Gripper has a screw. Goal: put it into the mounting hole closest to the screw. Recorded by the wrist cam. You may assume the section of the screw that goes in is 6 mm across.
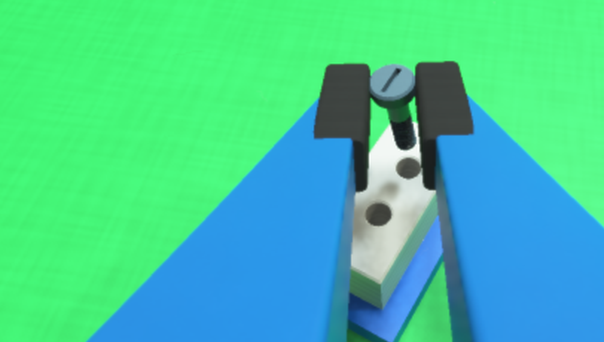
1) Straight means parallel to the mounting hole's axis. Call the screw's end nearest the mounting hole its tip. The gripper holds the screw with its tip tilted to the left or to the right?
The tip is tilted to the right.
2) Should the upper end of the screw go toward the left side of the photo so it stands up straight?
No
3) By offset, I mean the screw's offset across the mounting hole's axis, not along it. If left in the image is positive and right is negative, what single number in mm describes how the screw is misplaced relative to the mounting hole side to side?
+0.7 mm
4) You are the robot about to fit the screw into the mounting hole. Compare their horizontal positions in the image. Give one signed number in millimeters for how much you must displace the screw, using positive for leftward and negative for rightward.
-0.7 mm
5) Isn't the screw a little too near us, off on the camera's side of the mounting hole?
Yes
